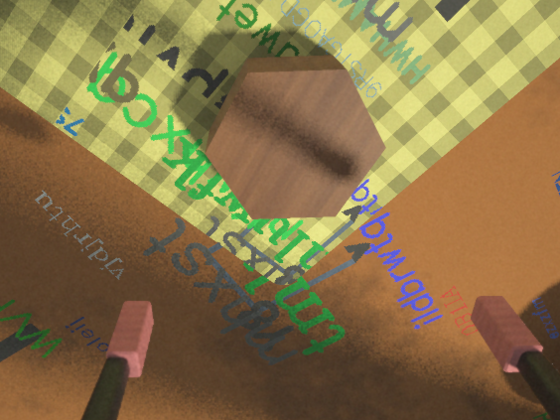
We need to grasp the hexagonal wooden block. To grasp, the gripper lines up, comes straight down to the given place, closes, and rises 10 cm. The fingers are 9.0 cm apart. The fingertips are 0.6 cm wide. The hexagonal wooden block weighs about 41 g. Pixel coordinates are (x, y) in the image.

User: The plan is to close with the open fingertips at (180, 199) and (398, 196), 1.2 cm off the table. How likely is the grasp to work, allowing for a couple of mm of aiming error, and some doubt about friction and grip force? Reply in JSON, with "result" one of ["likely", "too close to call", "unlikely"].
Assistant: {"result": "too close to call"}
